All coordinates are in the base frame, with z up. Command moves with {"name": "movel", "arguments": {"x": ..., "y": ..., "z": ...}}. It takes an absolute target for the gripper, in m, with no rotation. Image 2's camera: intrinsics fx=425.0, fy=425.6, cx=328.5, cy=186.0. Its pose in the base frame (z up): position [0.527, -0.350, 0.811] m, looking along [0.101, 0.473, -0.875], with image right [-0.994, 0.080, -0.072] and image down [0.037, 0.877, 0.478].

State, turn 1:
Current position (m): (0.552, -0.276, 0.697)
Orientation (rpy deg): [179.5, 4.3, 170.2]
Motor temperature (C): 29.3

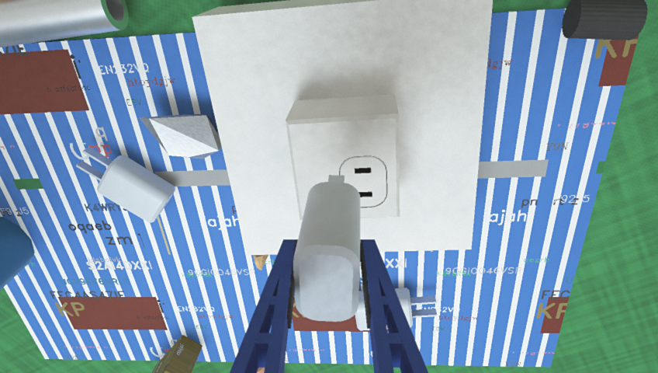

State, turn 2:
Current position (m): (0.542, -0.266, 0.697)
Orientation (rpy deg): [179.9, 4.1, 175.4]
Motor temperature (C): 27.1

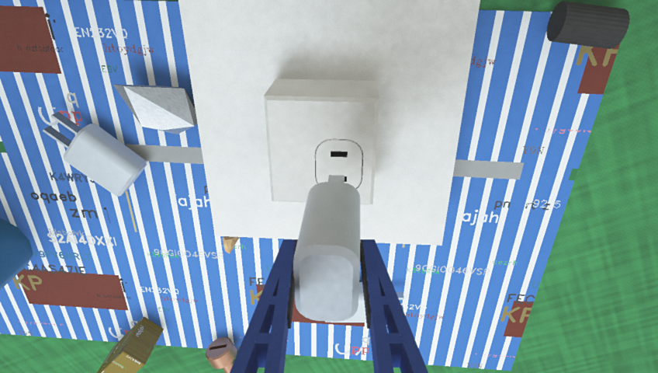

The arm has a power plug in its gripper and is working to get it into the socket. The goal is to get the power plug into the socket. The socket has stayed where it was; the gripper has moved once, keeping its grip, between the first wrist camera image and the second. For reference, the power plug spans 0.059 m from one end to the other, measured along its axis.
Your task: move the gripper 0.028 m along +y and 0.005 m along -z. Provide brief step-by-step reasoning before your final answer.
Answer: Now at (0.542, -0.266, 0.697)
Move by (0.000, 0.028, -0.005)
x: 0.542 + 0.000 = 0.542
y: -0.266 + 0.028 = -0.238
z: 0.697 - 0.005 = 0.692
So: {"name": "movel", "arguments": {"x": 0.542, "y": -0.238, "z": 0.692}}
